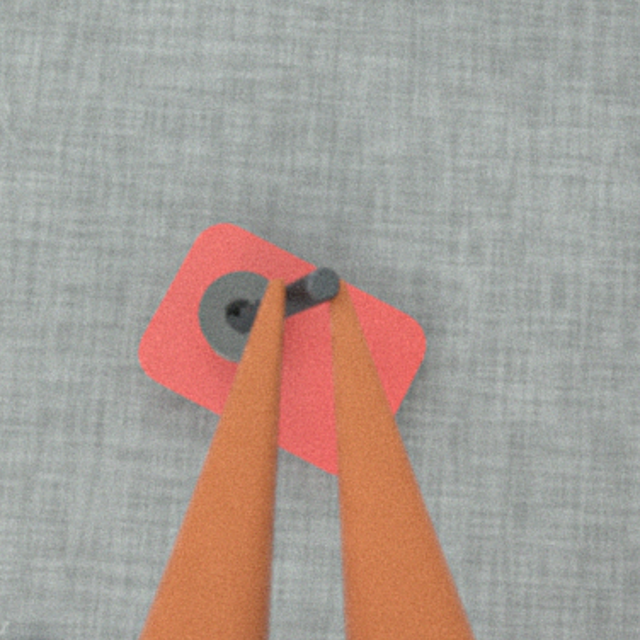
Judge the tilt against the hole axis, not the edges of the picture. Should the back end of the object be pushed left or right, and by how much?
Left, 12°

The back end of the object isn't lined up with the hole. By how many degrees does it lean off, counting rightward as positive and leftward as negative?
+12°

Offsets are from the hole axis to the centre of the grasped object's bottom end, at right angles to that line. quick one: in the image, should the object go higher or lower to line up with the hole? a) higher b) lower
a

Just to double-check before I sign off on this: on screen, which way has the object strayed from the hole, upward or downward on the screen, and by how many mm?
Downward, 3.5 mm

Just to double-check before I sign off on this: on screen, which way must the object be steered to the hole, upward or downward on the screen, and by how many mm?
Upward, 3.5 mm

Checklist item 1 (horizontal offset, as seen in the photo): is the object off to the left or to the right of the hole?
Left
